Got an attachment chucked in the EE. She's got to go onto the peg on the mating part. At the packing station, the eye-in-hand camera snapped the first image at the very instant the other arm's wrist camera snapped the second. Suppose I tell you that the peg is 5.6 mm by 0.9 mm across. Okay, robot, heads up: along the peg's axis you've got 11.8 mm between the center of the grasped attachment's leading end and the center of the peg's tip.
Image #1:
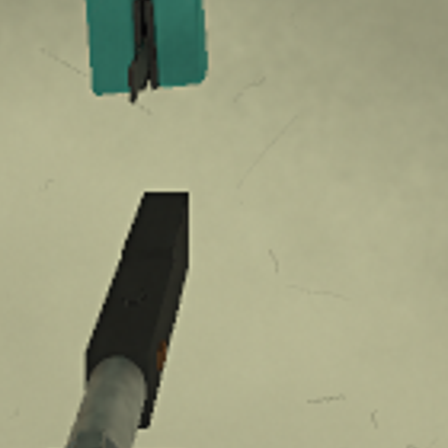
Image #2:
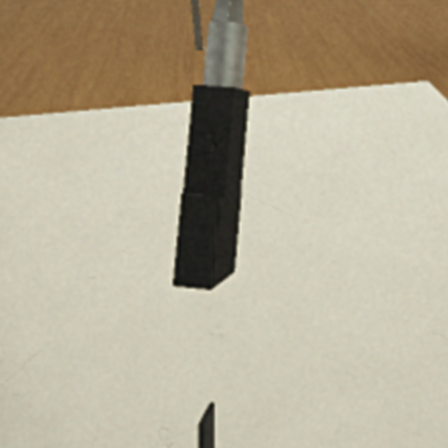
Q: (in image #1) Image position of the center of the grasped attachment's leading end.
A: x=166, y=229
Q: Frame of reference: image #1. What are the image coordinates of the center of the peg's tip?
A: x=131, y=86
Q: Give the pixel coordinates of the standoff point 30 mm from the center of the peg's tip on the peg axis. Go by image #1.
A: x=96, y=168
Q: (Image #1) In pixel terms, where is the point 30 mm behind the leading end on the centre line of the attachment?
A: x=119, y=381
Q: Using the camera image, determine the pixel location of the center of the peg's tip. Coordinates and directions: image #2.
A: x=206, y=412
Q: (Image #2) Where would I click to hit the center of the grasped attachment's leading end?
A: x=205, y=279
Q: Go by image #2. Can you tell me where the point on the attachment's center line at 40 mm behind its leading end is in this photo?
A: x=227, y=36
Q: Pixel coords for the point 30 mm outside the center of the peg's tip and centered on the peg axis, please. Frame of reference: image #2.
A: x=208, y=183
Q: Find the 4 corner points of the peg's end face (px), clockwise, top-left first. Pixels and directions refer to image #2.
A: x=209, y=401, x=215, y=401, x=204, y=423, x=196, y=423
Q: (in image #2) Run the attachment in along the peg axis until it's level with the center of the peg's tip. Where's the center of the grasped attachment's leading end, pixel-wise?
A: x=204, y=353
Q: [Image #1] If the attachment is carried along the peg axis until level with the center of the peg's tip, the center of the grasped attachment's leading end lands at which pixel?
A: x=174, y=191
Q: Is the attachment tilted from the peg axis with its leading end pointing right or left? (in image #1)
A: Right
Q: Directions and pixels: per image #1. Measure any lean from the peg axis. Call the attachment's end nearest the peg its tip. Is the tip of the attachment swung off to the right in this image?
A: Yes.
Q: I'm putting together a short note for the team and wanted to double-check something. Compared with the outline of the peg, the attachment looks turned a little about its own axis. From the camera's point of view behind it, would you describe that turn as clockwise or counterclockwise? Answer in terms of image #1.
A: Clockwise
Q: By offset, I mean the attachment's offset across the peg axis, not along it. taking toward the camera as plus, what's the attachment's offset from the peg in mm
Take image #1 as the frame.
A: -14.0 mm
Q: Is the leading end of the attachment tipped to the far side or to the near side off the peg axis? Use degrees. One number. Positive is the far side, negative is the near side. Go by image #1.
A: -4.4
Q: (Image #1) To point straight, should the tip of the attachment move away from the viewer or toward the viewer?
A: away
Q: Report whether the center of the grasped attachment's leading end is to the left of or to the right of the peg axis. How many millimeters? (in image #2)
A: Left, 0.3 mm
